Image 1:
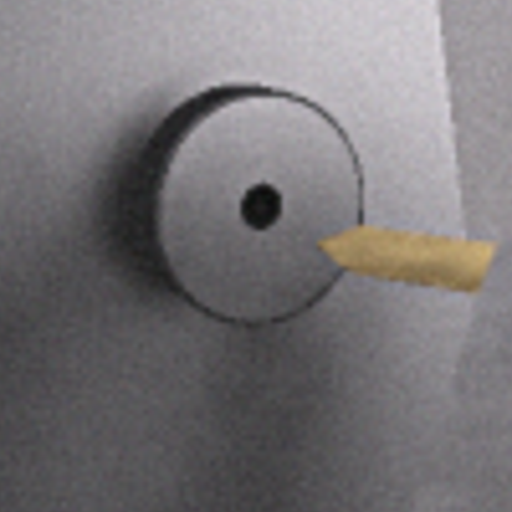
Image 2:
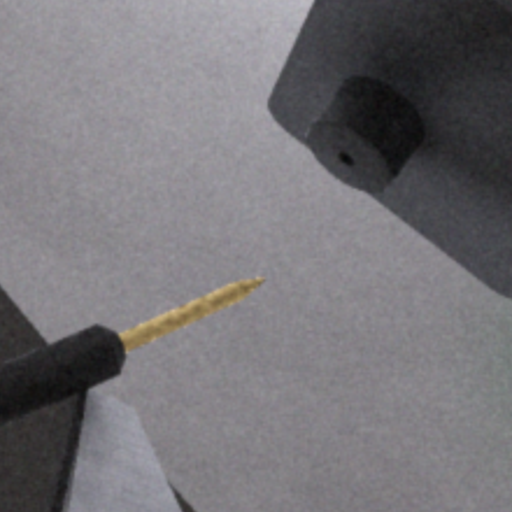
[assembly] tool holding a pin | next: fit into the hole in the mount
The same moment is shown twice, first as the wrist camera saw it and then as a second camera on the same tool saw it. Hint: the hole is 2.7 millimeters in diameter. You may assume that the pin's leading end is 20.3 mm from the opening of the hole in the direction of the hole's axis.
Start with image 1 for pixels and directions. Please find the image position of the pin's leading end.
(319, 243)
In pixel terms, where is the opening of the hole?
(261, 206)
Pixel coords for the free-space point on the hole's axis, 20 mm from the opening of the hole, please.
(333, 240)
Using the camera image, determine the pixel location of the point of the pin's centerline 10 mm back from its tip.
(442, 262)
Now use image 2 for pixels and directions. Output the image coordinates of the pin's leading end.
(264, 278)
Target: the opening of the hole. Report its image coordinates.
(346, 159)
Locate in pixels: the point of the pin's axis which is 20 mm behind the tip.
(120, 344)
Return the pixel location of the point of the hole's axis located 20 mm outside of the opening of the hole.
(260, 272)
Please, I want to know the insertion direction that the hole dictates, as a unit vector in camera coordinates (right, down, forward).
[0.61, -0.70, 0.37]
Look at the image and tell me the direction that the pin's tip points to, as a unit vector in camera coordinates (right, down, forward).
[0.88, -0.34, 0.34]
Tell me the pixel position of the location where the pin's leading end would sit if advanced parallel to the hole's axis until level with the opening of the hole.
(352, 163)
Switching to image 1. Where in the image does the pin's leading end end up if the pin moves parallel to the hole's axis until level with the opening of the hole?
(247, 209)
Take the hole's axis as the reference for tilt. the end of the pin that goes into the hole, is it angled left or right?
left
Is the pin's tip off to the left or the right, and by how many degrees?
The left, 26°
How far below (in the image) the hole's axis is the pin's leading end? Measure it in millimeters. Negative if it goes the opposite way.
0.1
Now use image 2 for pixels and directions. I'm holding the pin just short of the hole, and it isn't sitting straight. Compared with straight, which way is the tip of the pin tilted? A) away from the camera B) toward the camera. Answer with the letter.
A
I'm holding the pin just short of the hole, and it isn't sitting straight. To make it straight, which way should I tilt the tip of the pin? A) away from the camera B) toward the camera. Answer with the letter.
B
